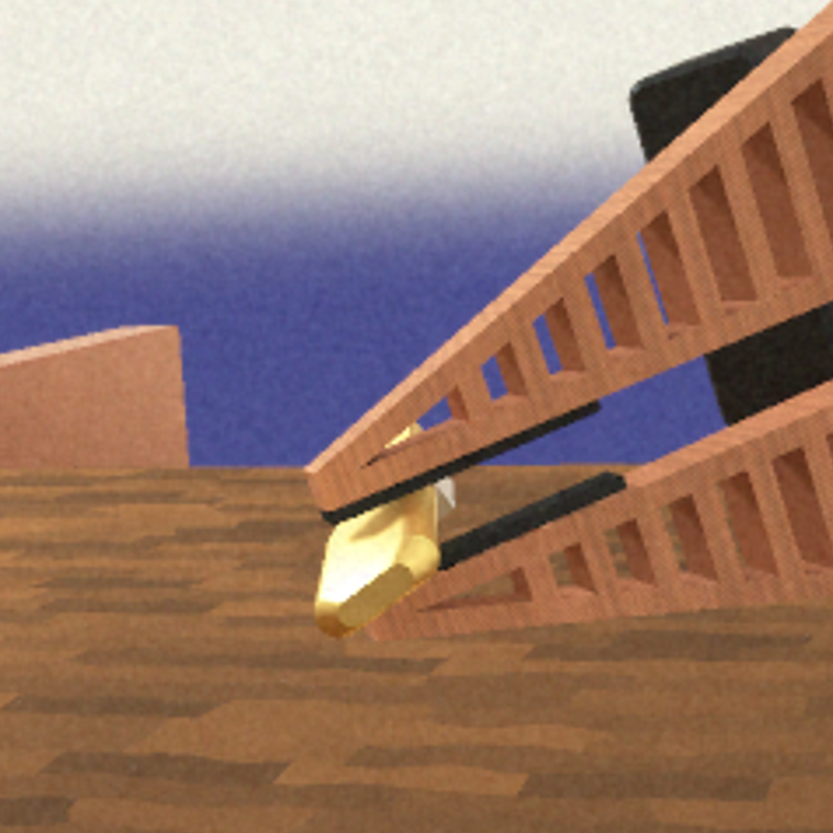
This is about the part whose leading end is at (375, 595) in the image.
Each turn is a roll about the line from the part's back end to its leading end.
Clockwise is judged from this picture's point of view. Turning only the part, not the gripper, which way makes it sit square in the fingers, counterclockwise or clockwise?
Clockwise

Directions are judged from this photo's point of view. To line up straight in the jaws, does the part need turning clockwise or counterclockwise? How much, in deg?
Clockwise, 16.6°

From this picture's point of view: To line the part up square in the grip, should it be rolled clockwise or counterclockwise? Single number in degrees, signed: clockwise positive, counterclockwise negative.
+16.6
